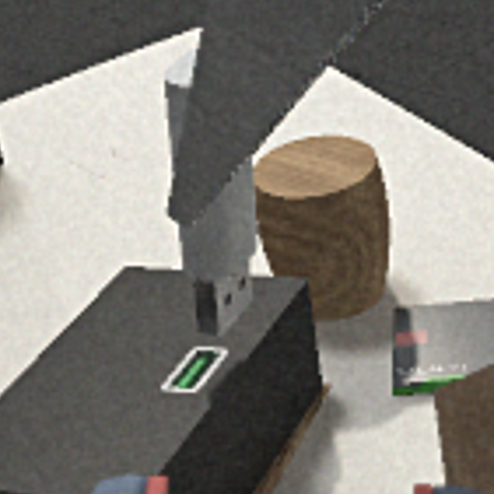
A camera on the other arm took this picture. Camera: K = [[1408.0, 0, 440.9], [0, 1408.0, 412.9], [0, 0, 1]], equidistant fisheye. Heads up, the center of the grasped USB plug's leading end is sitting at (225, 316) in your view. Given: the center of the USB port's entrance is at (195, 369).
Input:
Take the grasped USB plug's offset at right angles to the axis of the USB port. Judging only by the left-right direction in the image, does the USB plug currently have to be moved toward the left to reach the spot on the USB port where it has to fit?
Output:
Yes
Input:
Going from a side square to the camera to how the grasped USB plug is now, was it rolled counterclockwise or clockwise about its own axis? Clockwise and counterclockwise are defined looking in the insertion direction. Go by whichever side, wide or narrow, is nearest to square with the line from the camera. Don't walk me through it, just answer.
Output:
clockwise
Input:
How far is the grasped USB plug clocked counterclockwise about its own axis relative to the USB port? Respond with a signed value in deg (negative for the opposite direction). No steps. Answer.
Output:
-4
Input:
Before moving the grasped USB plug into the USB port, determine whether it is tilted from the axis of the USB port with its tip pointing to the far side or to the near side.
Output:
far side
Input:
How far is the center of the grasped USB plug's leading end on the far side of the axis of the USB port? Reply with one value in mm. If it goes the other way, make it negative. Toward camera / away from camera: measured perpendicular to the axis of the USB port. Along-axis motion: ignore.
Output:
2.8
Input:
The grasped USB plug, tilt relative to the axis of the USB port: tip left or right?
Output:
left
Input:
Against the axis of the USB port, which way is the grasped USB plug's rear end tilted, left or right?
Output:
right
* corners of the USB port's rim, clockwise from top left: (198, 350), (222, 352), (192, 389), (167, 387)
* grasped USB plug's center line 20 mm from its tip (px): (217, 217)
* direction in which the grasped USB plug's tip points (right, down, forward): [-0.02, 0.76, 0.65]
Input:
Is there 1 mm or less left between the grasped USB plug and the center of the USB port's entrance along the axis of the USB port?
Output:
no
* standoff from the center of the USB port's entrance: 7.6 mm
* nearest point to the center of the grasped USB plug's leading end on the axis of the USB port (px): (188, 331)
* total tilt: 9 deg
